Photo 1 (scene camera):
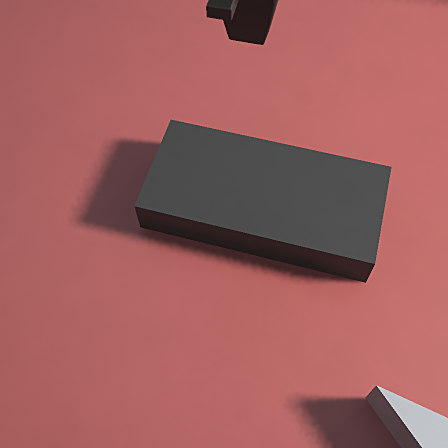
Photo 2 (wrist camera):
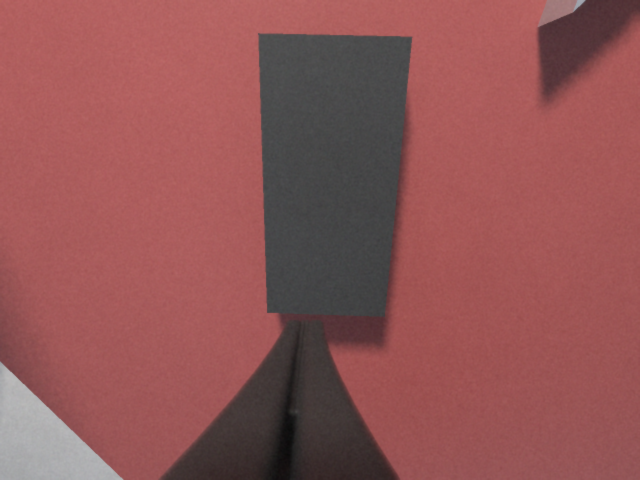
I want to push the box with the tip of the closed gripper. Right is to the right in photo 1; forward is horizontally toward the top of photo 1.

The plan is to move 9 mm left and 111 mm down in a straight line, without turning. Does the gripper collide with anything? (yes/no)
no
